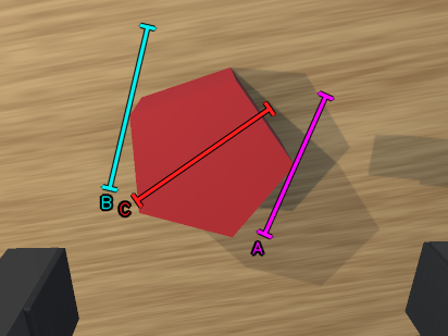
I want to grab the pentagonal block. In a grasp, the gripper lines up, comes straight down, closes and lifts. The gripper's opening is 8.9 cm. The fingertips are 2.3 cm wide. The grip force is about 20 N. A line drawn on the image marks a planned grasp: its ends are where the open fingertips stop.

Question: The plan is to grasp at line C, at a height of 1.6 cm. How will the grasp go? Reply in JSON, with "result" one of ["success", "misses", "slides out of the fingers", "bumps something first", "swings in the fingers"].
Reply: {"result": "success"}
